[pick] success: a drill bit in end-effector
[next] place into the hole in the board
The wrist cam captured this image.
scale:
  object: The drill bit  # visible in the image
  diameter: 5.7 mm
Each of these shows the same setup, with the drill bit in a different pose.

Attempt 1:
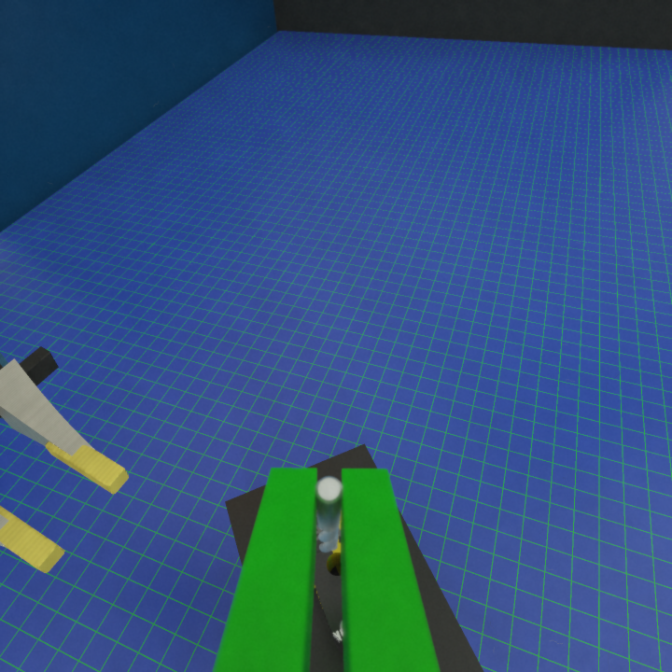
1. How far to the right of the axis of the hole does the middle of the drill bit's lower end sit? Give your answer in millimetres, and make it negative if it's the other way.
-1.8
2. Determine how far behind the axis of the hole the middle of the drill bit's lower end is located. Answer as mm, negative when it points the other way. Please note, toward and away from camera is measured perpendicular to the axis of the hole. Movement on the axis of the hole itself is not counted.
0.4
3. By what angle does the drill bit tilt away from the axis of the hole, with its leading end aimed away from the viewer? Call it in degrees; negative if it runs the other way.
8
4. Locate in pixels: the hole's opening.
[337, 564]
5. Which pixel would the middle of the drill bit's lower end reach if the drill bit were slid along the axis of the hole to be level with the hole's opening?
[331, 564]

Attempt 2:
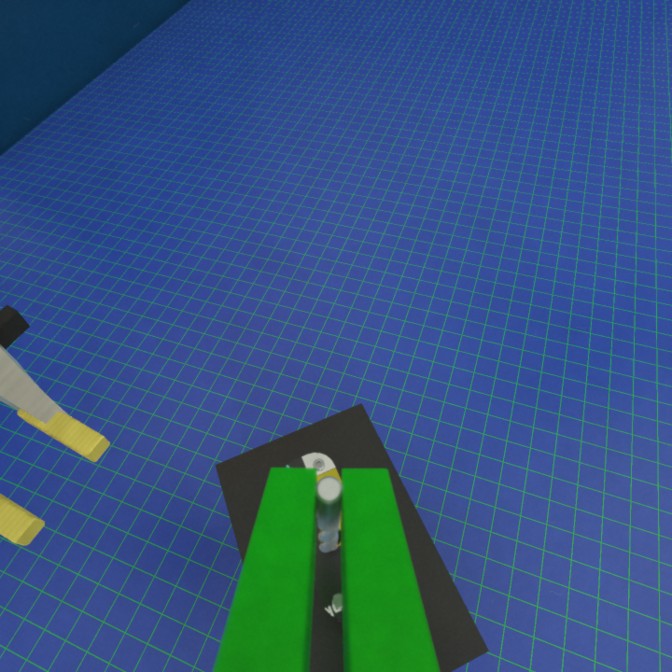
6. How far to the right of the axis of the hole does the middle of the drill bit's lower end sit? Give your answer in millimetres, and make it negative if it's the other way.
-0.3
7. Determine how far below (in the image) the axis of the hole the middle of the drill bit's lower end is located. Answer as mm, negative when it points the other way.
3.6
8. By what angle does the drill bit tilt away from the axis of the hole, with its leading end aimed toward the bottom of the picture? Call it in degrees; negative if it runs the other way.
0
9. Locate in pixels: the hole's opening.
[329, 536]
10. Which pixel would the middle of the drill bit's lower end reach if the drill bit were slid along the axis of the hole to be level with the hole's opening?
[329, 548]
